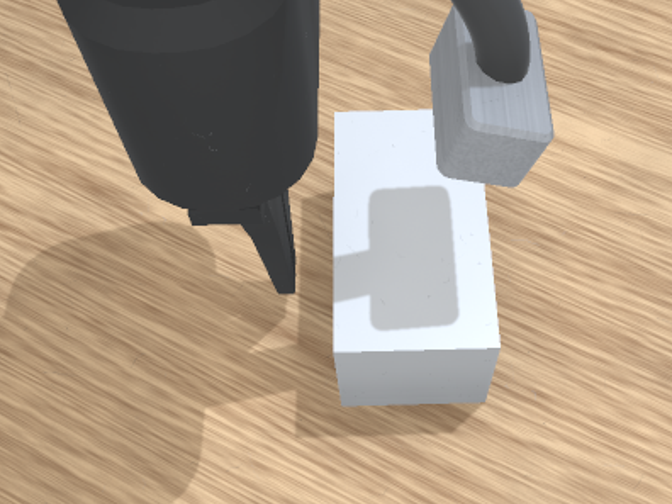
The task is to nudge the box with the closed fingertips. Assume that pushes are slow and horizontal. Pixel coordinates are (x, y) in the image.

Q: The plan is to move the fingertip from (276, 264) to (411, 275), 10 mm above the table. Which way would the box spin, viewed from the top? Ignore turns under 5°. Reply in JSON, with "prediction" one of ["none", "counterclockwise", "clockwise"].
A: {"prediction": "none"}

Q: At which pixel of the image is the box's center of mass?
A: (409, 256)

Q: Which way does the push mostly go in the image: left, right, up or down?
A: right
